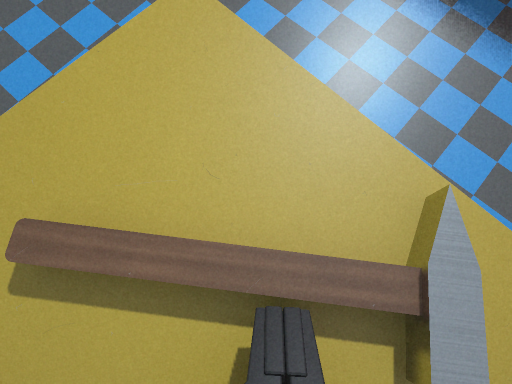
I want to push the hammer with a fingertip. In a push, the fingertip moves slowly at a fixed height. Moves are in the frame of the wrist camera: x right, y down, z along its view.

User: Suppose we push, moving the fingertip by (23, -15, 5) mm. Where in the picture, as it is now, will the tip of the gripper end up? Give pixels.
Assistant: (337, 284)

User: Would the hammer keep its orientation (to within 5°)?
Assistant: No

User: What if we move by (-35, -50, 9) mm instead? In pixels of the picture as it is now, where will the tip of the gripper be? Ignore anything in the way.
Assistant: (195, 200)

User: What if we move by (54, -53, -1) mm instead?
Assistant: (420, 192)
